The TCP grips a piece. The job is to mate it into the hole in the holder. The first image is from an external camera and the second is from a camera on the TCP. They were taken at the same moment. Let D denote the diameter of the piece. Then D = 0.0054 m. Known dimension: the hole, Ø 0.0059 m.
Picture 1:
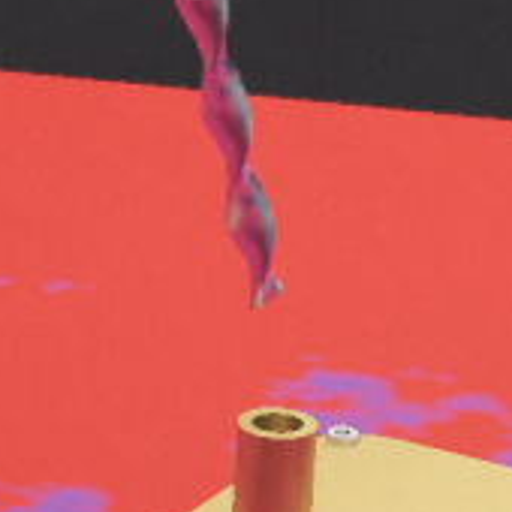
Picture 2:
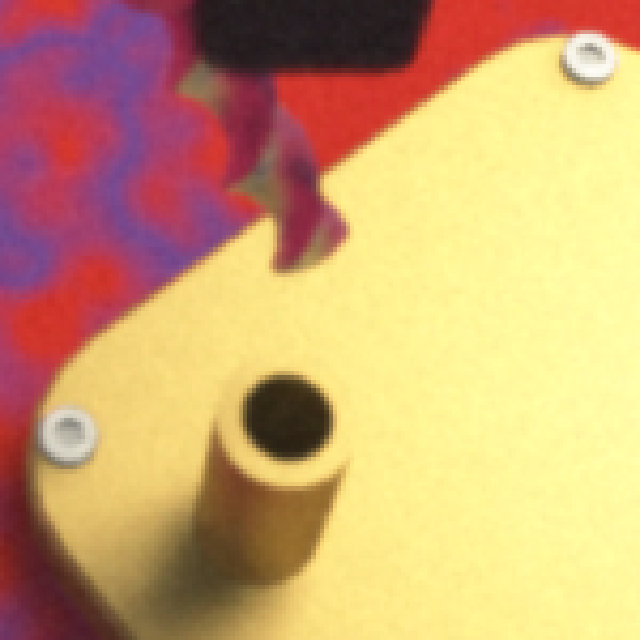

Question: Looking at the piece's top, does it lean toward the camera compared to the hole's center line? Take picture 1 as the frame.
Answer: yes
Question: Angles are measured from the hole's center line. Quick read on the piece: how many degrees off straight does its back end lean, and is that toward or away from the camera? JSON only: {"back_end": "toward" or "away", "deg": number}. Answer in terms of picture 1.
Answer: {"back_end": "toward", "deg": 11}
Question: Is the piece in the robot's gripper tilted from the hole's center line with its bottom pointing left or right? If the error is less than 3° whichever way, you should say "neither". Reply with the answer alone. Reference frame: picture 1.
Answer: right
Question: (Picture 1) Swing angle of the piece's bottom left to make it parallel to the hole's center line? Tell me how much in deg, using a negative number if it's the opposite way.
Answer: 13
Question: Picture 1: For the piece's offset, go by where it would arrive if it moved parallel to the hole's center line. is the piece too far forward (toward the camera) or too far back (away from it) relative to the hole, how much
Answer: too far back, 5.2 mm
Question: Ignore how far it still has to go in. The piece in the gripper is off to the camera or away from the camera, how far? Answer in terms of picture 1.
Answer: Away from the camera, 5.2 mm.
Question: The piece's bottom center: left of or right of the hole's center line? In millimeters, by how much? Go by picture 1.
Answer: left, 2.2 mm
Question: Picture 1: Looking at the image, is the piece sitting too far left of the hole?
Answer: Yes
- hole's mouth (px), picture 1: [277, 422]
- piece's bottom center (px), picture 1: [265, 297]
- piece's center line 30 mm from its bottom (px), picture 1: [213, 56]
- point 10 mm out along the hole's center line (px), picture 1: [282, 338]
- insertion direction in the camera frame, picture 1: [-0.05, 0.93, 0.36]
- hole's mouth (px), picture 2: [287, 417]
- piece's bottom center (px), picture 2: [309, 248]
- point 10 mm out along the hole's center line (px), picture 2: [305, 356]
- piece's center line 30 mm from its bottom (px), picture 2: [200, 36]
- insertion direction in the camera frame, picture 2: [0.00, 0.54, 0.84]
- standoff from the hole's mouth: 12.8 mm
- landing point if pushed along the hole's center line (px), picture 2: [287, 332]
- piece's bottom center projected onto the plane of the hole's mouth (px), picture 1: [258, 404]
